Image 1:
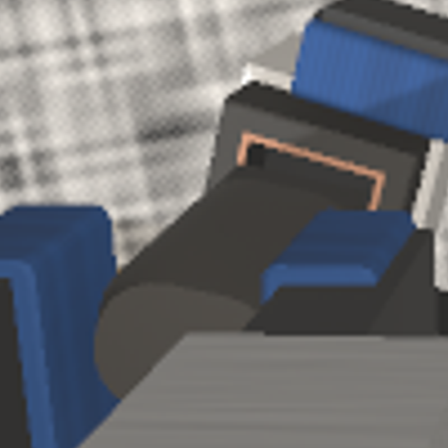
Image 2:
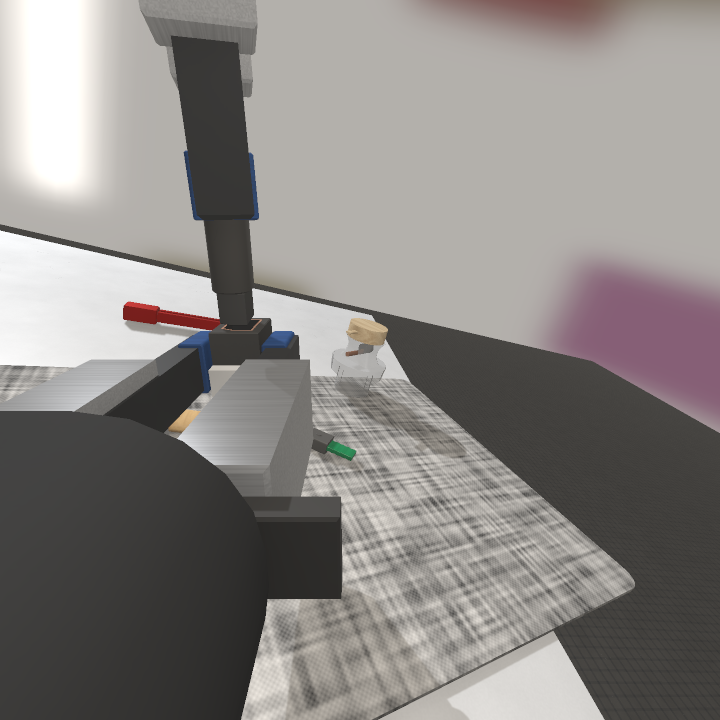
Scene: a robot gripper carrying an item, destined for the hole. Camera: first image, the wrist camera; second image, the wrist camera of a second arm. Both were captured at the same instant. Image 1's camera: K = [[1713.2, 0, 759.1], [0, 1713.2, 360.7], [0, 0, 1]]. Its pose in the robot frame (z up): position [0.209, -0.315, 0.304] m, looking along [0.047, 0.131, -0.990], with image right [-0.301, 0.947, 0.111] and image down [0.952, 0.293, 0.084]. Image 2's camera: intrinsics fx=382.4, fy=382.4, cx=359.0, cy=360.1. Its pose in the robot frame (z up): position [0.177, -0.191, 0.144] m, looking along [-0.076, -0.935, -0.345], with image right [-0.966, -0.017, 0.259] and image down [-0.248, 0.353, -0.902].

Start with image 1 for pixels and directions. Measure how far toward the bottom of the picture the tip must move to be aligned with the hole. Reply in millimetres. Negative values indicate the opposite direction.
-2
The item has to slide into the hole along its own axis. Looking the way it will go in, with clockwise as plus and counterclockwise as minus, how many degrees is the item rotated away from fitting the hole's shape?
-4°
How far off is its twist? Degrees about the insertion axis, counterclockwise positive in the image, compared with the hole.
+4
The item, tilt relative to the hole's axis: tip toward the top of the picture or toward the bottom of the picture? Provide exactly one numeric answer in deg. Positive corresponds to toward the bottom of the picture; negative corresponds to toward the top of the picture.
1
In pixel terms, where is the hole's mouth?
(302, 204)
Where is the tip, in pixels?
(297, 221)
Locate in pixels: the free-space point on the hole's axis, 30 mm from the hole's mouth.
(239, 272)
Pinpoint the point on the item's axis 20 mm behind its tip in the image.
(261, 264)
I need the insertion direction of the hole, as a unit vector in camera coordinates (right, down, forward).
[-0.03, -0.33, 0.94]
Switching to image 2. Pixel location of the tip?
(237, 320)
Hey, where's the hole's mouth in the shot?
(241, 324)
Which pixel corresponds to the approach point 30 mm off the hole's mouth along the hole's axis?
(233, 251)
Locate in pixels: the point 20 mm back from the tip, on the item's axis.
(232, 271)
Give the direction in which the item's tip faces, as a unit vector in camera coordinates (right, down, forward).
[-0.02, 0.93, 0.38]
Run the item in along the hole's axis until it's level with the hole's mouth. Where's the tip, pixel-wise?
(237, 324)
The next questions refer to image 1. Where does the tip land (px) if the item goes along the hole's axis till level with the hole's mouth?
(300, 217)
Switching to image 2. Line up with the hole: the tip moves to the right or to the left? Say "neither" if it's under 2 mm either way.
neither
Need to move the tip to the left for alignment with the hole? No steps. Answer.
No
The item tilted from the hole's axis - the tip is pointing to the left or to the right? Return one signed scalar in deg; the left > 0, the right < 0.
1
